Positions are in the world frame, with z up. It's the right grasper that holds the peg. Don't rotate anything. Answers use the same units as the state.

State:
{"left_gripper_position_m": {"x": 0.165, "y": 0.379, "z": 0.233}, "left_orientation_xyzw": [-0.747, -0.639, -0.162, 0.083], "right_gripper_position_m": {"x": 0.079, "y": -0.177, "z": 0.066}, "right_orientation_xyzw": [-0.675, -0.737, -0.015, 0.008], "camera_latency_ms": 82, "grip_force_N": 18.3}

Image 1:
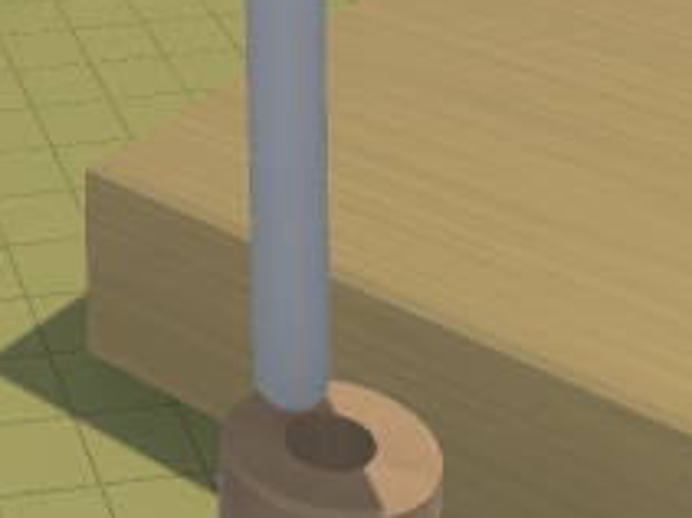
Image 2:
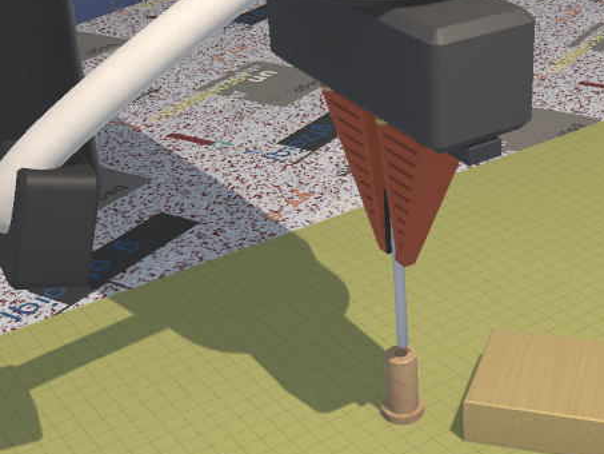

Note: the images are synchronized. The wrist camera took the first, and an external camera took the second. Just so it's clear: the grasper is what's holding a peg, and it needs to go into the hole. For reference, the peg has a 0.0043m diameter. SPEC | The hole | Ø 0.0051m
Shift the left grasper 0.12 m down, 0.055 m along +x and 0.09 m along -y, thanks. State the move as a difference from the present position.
{"x": 0.055, "y": -0.090, "z": -0.120}
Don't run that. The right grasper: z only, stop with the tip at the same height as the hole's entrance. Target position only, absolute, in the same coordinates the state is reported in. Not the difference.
{"x": 0.079, "y": -0.177, "z": 0.065}
